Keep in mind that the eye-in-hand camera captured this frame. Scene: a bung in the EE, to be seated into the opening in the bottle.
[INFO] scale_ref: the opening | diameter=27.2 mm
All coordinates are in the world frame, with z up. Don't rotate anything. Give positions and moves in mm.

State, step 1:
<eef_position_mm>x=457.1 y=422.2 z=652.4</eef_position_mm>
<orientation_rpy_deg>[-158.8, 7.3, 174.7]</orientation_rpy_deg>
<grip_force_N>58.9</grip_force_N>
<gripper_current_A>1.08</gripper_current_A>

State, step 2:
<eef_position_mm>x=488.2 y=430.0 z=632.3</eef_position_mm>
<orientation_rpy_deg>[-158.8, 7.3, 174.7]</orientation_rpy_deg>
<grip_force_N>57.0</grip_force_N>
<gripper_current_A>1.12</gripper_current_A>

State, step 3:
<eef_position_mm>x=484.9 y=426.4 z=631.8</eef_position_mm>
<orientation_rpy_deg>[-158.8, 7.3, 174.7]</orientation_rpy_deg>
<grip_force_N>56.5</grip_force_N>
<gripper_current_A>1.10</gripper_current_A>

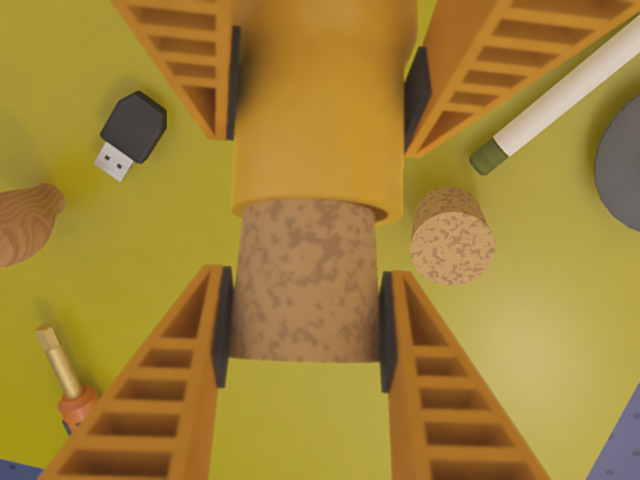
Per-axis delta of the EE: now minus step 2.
x=-3.3 y=-3.6 z=-0.5
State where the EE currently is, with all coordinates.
x=484.9 y=426.4 z=631.8
